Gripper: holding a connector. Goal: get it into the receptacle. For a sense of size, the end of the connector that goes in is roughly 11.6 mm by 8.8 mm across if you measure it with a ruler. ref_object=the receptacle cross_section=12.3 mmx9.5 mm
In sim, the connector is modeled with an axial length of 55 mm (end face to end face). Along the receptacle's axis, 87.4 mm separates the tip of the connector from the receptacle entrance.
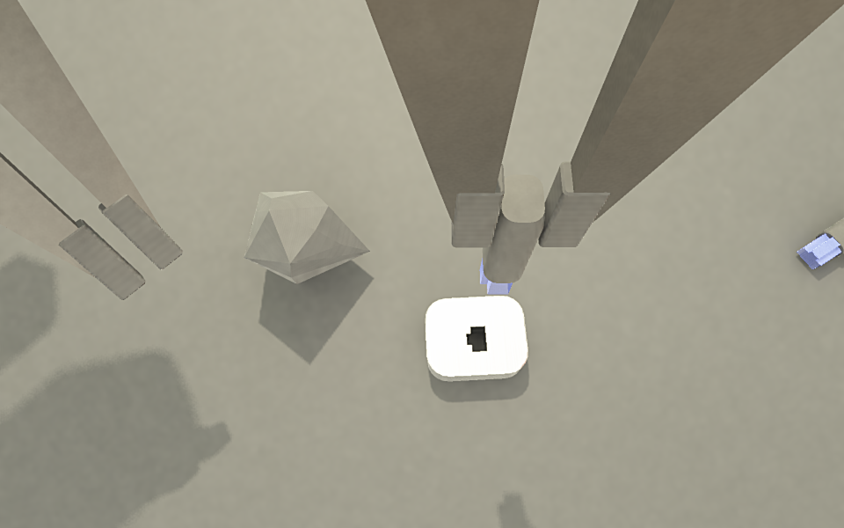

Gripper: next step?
Twist the connector 3° counterclockwise, as seen from its rear end. Move the connector 0.8 mm right. Then slide it straight in.
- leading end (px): (496, 277)
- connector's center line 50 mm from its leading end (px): (519, 207)
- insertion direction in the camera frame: [0.01, 0.35, 0.94]
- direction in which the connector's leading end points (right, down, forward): [0.01, 0.35, 0.94]
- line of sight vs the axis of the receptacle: 14°
